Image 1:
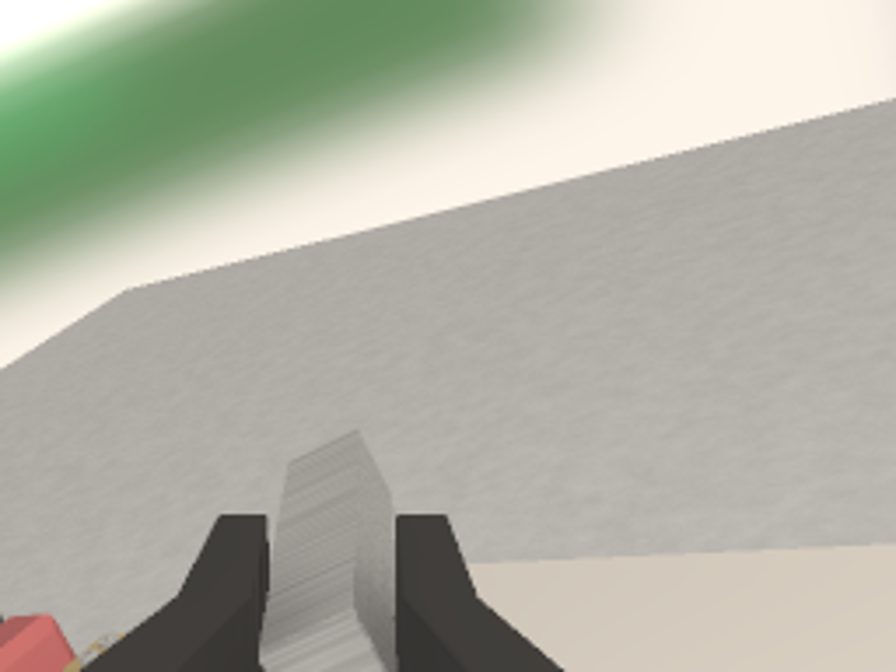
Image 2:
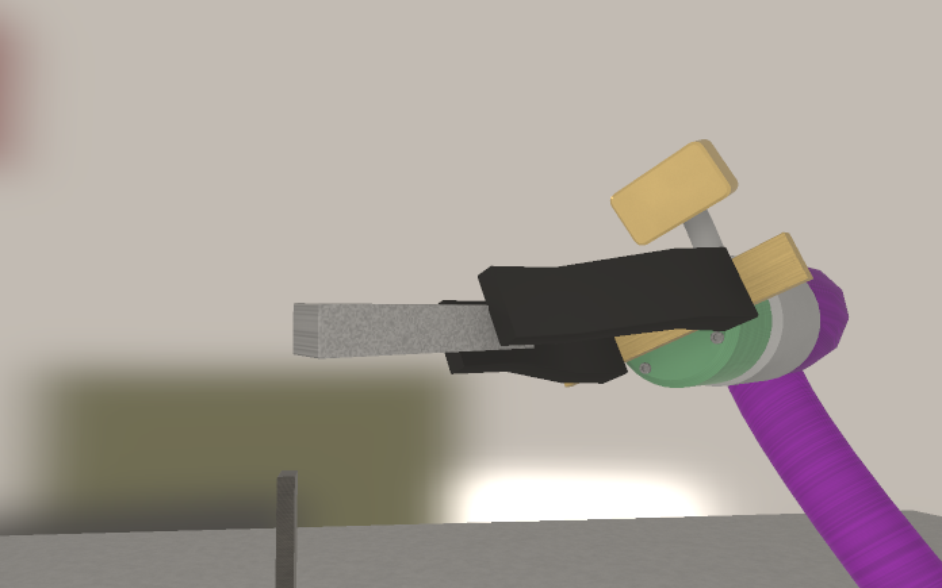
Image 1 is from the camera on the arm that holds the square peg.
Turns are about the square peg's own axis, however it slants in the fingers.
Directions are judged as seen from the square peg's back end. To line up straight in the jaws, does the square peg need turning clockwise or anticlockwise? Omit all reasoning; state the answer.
clockwise

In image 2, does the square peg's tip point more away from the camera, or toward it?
toward

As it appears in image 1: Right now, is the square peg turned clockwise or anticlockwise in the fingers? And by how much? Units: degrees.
anticlockwise, 26 degrees

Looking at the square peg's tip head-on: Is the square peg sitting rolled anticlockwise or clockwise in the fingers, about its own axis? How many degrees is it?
clockwise, 26 degrees

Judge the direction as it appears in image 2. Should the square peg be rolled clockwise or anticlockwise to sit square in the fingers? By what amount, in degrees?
anticlockwise, 26 degrees
